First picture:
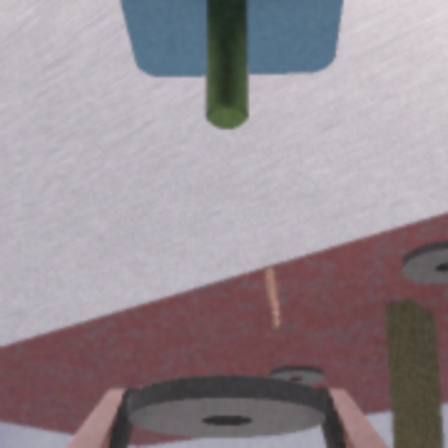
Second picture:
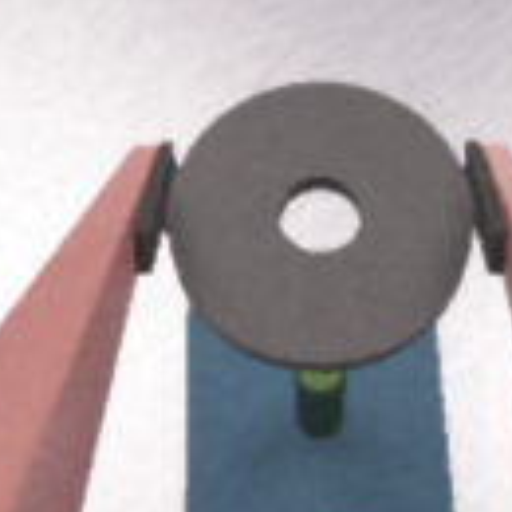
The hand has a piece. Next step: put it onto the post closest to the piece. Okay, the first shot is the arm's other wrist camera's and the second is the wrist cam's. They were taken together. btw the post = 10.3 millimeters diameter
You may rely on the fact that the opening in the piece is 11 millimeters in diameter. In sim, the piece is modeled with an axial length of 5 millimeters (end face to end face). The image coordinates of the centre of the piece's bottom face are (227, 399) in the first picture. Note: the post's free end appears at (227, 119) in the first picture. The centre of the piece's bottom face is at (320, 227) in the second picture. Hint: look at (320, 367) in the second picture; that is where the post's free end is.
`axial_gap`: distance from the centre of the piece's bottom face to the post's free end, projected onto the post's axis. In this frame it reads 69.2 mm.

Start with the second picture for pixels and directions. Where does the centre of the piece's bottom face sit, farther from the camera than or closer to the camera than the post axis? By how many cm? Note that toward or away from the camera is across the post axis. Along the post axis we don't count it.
0.17 cm closer

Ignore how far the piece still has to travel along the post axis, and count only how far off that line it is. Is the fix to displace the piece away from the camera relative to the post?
Yes

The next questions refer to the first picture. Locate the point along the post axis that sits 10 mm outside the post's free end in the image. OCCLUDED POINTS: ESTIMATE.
(227, 156)

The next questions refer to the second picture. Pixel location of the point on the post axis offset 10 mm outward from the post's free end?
(320, 350)

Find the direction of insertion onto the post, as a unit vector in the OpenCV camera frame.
[0.00, 0.48, 0.88]

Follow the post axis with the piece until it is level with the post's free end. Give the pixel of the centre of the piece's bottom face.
(320, 375)

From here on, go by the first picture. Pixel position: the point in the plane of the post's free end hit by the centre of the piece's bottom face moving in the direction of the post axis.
(227, 114)
